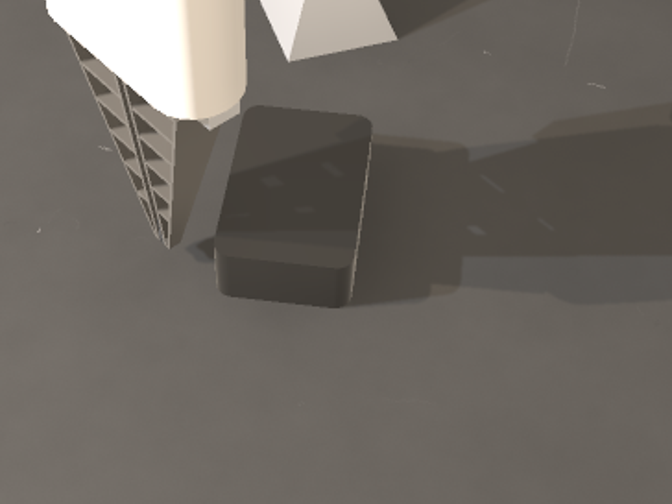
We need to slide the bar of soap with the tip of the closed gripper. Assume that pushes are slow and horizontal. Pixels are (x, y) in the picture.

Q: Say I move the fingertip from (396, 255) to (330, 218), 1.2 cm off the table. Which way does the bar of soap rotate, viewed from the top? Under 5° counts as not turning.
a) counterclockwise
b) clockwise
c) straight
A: c
